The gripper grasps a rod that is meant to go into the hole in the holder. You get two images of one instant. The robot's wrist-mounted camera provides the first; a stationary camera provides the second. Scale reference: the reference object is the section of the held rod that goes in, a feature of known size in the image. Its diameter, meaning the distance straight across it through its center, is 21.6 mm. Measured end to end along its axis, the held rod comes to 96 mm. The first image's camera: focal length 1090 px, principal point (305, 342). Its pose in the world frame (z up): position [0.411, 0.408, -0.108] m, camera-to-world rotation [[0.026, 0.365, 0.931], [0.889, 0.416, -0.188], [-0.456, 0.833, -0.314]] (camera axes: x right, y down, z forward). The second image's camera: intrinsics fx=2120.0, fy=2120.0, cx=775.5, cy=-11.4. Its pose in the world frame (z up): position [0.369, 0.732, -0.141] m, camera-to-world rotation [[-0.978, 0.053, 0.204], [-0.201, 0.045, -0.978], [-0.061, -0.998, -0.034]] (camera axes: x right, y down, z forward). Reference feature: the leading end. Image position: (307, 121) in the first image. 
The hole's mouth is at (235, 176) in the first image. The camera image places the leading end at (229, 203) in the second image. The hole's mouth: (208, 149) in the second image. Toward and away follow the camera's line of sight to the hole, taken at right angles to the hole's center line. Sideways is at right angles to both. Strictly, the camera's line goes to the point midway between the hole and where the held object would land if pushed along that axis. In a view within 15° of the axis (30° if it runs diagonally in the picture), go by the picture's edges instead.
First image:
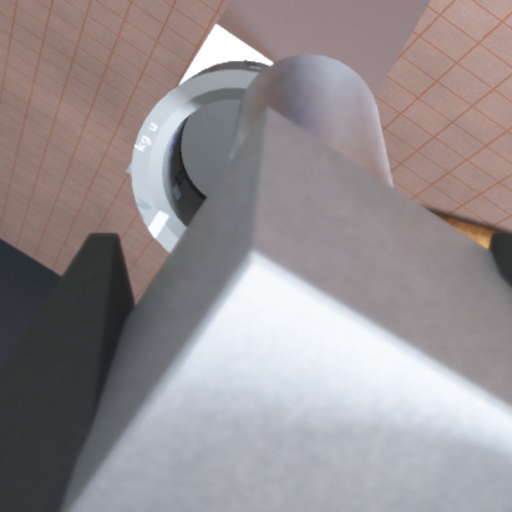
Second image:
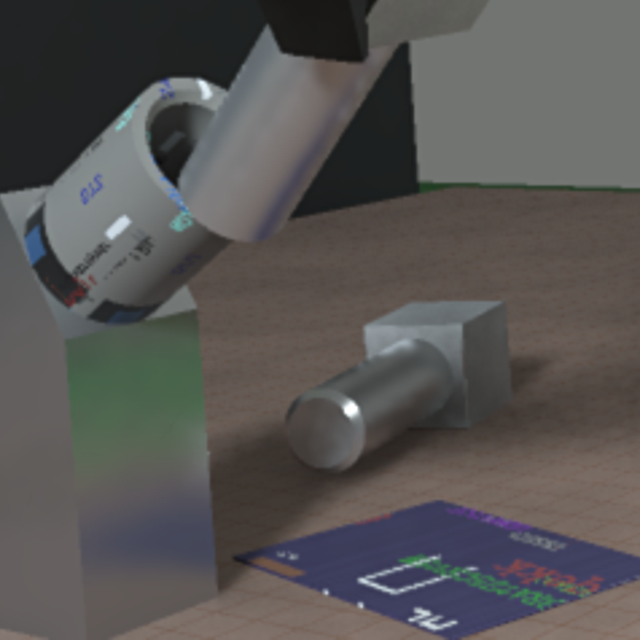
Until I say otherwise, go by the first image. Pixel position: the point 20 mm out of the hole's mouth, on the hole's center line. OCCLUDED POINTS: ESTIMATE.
(229, 195)
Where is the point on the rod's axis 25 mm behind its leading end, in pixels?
(308, 177)
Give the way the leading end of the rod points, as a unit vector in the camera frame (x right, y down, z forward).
[0.00, -0.47, 0.88]
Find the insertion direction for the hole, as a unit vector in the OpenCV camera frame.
[-0.03, -0.28, 0.96]
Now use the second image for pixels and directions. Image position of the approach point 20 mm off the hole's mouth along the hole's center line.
(265, 94)
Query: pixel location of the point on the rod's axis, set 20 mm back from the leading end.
(271, 134)
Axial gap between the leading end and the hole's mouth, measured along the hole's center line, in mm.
4 mm
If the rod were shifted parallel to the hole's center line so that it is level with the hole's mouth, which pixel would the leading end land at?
(219, 213)
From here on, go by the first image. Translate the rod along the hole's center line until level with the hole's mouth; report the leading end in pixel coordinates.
(307, 119)
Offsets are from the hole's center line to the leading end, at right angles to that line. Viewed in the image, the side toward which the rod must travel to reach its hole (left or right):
Left
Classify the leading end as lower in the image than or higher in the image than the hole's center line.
Higher
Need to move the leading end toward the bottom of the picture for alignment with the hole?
Yes
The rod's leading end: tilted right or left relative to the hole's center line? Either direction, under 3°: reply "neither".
neither
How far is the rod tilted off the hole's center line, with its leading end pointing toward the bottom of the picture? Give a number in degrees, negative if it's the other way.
-12
